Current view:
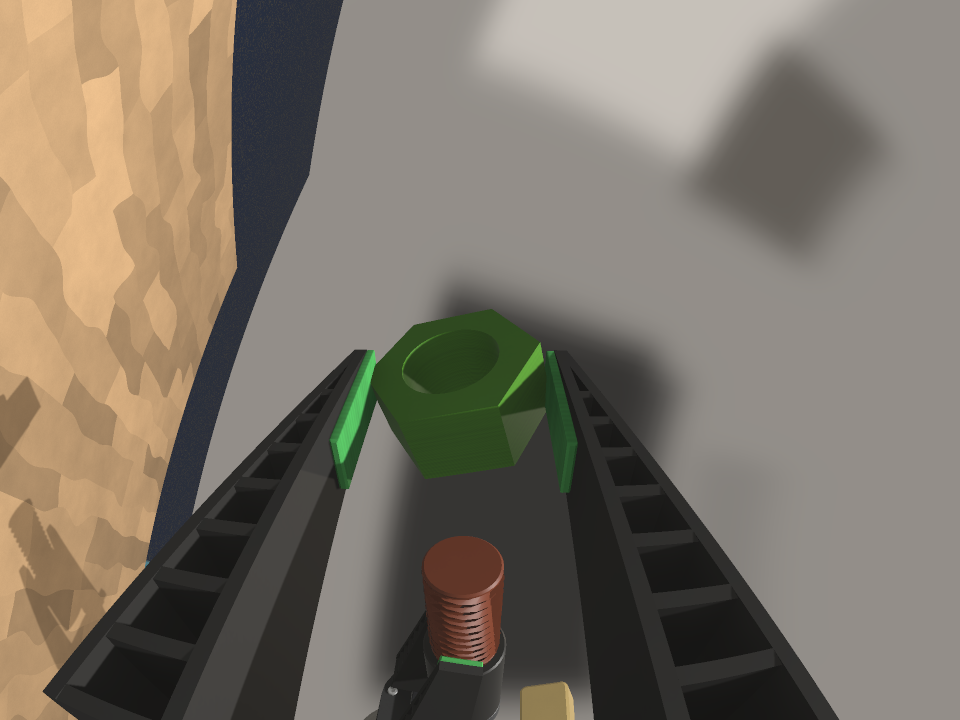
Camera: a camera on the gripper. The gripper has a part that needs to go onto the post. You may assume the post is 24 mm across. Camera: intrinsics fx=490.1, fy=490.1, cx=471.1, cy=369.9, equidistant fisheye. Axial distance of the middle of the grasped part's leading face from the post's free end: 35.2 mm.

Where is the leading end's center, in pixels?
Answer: (469, 418)
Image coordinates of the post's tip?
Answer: (462, 563)
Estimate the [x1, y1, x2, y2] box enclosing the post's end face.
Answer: [423, 536, 501, 594]
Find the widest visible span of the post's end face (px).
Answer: 78 px
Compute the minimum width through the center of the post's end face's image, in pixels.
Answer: 59 px
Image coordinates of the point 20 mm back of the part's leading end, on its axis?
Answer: (450, 360)
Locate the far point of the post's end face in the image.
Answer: (462, 535)
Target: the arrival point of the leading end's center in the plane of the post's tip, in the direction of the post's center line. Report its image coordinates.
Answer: (469, 511)
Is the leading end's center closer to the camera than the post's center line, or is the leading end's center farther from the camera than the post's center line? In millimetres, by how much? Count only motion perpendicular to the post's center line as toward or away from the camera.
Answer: farther, 21.1 mm
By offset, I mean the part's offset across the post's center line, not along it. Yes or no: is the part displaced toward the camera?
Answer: No
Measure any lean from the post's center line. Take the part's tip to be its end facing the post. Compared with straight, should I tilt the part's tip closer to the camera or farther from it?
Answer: Closer to the camera.
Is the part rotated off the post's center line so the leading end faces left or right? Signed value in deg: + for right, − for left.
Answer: 14
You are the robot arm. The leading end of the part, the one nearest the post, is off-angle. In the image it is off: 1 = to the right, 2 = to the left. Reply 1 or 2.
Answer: 1
